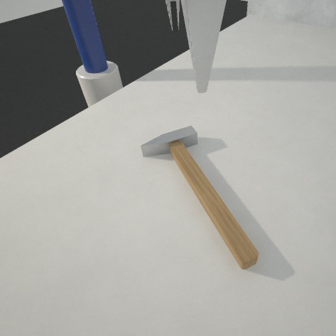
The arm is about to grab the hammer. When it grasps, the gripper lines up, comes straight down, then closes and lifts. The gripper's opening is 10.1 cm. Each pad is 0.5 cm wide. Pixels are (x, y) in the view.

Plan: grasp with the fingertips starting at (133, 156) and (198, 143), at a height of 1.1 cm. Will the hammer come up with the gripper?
Yes
